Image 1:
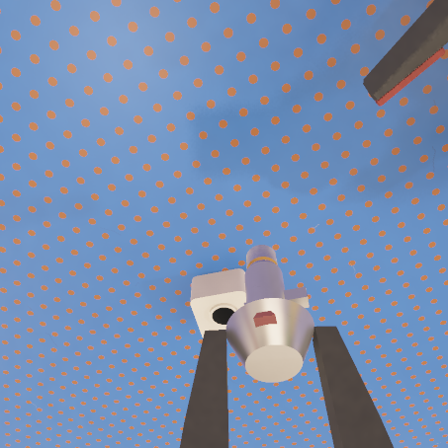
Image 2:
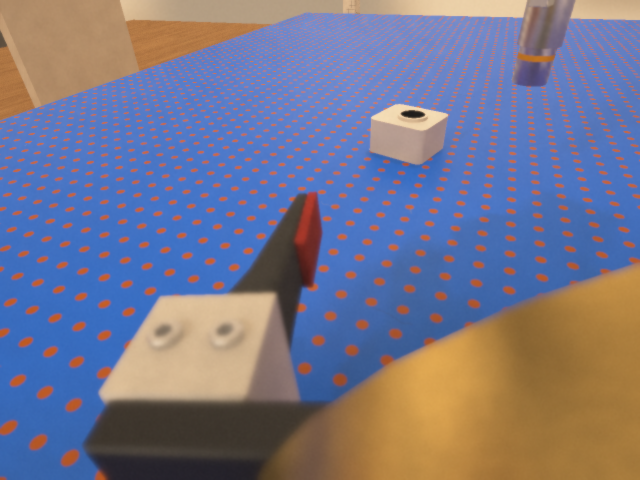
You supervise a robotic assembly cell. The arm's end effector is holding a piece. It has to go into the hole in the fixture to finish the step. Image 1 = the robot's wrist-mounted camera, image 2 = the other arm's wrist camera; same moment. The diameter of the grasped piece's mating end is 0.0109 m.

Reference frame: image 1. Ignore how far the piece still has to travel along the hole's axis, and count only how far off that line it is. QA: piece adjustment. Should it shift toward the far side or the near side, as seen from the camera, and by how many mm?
Far side, 57 mm
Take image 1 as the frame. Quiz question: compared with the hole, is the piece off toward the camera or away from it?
Toward it
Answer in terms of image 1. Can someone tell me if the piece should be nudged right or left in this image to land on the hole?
It should be nudged left.
